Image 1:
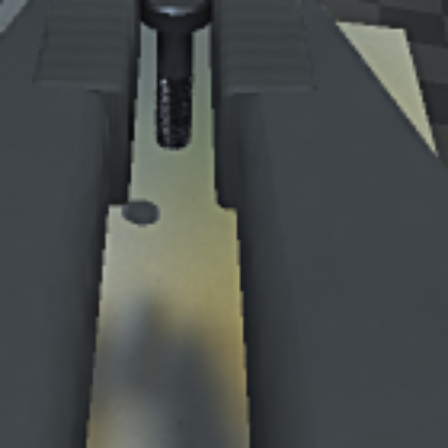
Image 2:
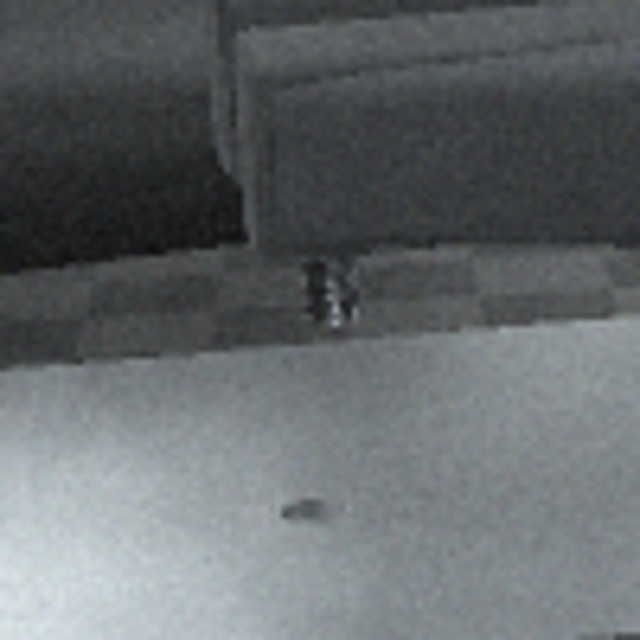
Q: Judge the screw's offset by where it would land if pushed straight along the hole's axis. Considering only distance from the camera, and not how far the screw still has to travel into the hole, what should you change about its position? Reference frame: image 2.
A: Move it closer to the camera

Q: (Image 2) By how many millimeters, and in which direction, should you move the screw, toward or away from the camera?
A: 2.7 mm toward the camera

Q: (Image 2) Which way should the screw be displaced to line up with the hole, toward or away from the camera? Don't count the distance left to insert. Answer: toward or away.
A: toward

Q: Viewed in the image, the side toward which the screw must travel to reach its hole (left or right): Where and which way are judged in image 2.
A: Left
